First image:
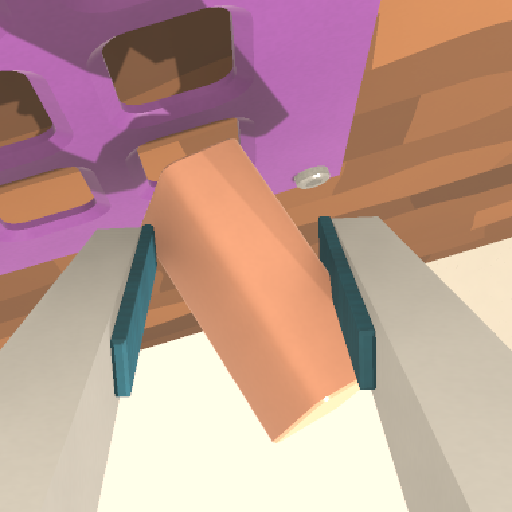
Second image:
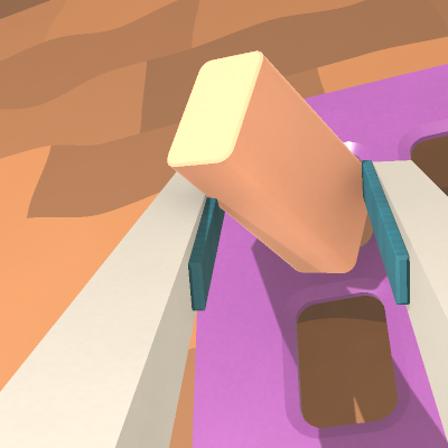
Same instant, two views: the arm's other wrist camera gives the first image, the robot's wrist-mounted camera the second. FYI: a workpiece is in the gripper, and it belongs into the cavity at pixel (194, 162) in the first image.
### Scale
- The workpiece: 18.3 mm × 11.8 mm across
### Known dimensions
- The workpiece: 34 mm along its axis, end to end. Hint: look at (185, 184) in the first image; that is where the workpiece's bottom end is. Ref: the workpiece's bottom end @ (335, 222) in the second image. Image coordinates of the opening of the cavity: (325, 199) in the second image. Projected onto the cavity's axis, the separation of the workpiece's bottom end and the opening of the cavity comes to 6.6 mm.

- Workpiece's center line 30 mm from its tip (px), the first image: (311, 376)
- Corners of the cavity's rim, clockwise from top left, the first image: (136, 150), (240, 119), (244, 172), (153, 198)
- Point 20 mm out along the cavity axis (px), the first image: (233, 289)
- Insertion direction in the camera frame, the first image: [-0.26, -0.91, 0.33]
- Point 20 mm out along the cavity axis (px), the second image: (295, 128)
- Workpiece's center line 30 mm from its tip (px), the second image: (231, 123)
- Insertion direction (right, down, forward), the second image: [0.34, 0.63, 0.70]
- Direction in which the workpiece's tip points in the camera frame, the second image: [0.58, 0.53, 0.62]
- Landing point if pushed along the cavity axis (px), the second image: (344, 244)
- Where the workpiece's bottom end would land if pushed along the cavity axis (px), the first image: (172, 141)
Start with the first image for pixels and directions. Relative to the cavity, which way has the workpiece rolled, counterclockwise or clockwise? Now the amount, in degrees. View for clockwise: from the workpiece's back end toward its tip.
Clockwise, 21°
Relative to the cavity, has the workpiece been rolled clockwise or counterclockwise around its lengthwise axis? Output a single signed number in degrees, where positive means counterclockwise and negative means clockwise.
-21
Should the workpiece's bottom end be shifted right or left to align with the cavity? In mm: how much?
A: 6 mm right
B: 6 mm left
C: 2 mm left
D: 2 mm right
D
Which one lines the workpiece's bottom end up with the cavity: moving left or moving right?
Right
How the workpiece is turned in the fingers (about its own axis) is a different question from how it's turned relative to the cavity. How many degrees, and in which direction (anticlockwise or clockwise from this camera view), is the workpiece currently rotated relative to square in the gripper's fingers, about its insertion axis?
19°, clockwise
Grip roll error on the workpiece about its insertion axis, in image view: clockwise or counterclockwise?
clockwise
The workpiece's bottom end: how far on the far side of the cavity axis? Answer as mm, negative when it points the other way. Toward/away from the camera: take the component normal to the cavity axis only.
-10
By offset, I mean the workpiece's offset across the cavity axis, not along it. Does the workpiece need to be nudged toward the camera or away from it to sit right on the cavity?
Away from it
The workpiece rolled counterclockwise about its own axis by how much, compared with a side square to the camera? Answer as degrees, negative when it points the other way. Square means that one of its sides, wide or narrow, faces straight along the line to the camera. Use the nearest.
-27
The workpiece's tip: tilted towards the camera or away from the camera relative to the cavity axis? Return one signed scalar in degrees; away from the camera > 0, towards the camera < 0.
1
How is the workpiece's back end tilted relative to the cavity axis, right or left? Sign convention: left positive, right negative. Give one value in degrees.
-15
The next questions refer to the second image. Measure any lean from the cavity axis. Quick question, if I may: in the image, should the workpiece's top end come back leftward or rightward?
It should come back 15° rightward.
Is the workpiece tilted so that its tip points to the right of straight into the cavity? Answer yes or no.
yes
